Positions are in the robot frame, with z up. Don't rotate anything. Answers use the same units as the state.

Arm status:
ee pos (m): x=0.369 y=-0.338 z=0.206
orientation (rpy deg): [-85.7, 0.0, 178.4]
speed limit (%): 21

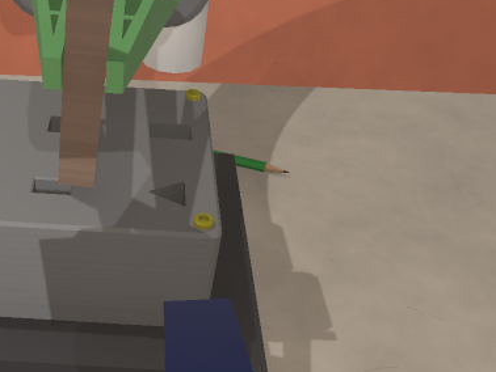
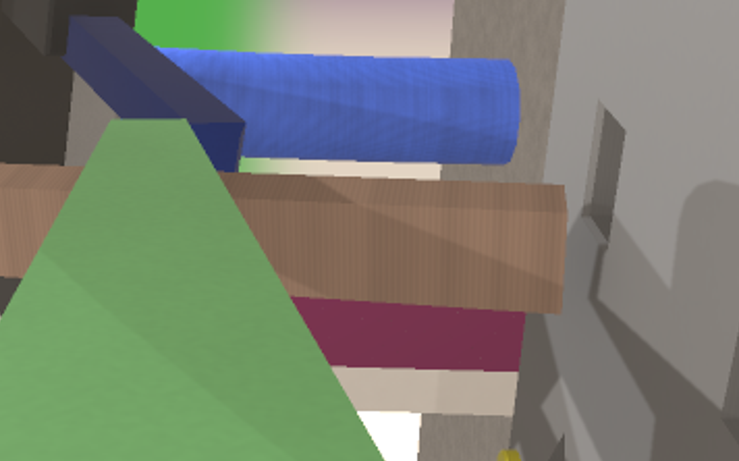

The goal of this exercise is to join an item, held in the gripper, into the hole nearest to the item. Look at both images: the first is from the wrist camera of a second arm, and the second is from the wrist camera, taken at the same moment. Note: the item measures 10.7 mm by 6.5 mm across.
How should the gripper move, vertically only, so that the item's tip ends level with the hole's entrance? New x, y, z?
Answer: x=0.369 y=-0.338 z=0.203

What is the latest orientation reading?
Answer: [-85.7, 0.0, 178.4]
